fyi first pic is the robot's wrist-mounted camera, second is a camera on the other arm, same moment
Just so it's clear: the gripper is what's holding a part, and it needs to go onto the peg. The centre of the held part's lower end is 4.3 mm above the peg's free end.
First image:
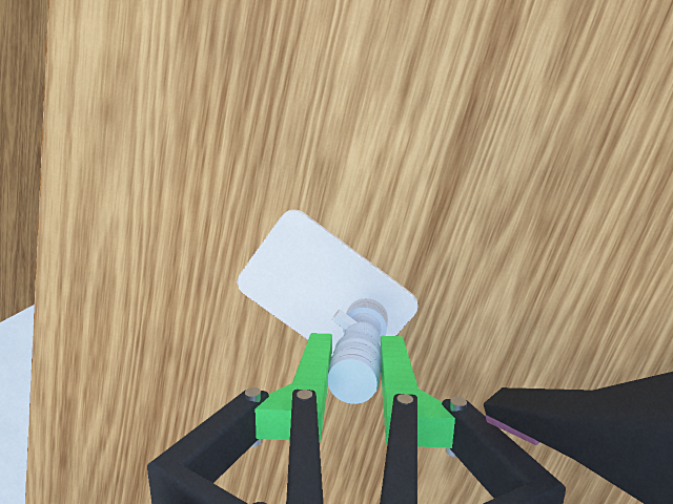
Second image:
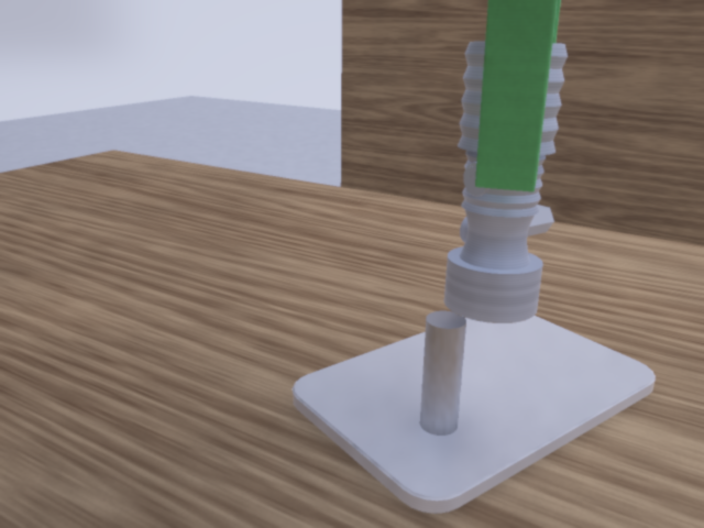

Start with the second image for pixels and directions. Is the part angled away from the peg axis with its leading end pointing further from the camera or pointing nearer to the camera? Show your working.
If it were straight, the part would be seen about 66° from end-on
It's seen about 69° from end-on
Its back end leans 69 - 66 = 3° further from the camera, so its leading end points nearer to the camera
Answer: Nearer
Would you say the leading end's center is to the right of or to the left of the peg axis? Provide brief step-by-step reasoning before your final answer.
Leading end at (489, 305), peg at (446, 319)
Gap along the axis ≈ 4.3 mm
Pushed straight on, it lands at (487, 324)
Its miss has a component of 42.0 px to the right
Scale that way ≈ 4.79 px/mm
Offset = 42.0 / 4.79 = 8.8 mm
Answer: Right
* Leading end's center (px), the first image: (366, 317)
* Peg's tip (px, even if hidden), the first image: (368, 331)
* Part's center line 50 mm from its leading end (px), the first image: (352, 379)
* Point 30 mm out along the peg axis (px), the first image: (364, 365)
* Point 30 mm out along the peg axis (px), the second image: (456, 182)
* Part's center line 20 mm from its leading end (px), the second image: (499, 212)
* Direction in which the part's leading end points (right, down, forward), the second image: [-0.03, 0.95, 0.31]
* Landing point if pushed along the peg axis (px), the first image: (367, 313)
